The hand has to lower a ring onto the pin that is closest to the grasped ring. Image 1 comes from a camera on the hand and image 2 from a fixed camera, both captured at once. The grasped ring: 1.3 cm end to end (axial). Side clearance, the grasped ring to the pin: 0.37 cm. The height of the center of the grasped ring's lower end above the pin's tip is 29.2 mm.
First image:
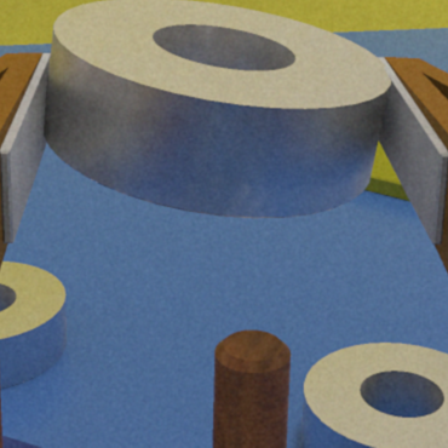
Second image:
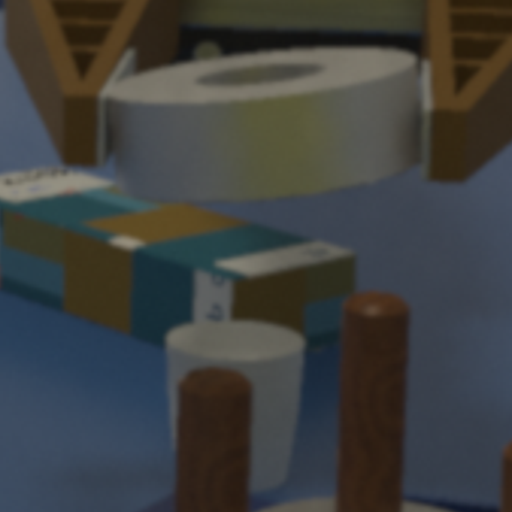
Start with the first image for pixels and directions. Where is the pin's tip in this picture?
(253, 344)
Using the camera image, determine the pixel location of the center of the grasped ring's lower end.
(208, 144)
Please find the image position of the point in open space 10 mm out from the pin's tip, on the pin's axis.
(255, 278)
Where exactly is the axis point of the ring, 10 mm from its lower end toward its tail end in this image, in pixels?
(220, 71)
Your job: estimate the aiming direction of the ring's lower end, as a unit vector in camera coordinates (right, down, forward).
[-0.16, 0.93, 0.32]
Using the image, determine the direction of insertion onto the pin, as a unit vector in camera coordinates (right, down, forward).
[-0.03, 0.95, 0.30]
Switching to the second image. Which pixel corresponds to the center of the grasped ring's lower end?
(270, 170)
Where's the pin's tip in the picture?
(215, 375)
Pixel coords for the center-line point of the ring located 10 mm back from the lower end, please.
(262, 98)
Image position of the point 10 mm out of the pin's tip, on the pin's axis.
(217, 305)
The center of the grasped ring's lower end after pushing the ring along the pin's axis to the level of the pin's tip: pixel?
(264, 377)
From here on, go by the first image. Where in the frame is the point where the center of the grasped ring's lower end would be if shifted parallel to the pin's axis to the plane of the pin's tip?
(204, 347)
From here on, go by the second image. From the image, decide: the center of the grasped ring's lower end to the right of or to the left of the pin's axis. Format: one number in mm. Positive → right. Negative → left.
+6.7
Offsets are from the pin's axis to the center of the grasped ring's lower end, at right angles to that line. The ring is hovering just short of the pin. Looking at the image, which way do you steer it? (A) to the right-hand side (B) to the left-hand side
B
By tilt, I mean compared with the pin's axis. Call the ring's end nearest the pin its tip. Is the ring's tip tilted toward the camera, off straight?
Yes.
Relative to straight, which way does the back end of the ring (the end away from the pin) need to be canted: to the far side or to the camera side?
Camera side
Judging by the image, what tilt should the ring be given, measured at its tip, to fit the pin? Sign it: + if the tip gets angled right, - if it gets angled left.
-7.5°
